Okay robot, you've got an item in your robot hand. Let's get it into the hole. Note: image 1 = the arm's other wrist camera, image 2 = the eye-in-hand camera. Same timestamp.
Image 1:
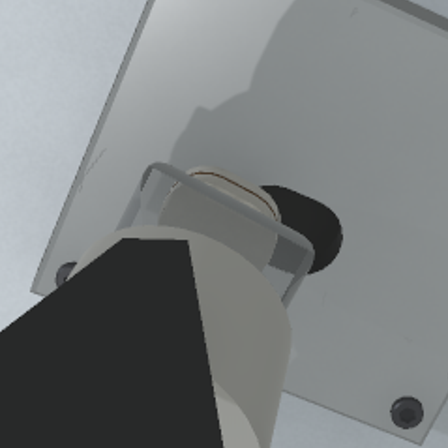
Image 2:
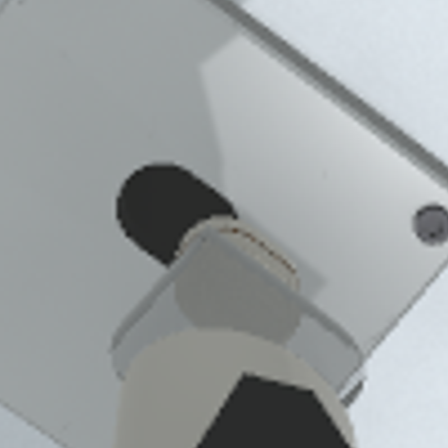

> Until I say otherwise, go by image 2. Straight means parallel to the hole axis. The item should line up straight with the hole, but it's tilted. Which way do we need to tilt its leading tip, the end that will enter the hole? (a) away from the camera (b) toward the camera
a
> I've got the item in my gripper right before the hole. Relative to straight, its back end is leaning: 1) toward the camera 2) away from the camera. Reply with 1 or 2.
2
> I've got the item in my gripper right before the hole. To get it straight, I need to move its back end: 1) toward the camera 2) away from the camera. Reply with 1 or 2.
1
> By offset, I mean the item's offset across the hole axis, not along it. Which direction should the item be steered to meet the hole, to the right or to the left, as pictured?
It should be steered to the left.
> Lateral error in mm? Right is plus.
9.7 mm
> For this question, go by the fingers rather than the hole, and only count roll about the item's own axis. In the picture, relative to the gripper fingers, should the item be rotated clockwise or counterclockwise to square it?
It should be rotated counterclockwise.
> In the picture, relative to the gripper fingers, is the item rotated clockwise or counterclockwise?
It's rotated clockwise.
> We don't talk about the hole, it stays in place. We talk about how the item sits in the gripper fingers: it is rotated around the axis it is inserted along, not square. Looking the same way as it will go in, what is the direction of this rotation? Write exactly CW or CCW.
CW
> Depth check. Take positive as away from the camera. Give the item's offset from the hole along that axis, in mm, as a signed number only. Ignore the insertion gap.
+3.5
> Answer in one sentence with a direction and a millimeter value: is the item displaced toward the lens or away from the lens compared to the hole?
It is displaced 3.5 mm away from the lens.
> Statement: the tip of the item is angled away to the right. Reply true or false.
false
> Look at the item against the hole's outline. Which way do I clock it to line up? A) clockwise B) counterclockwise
B
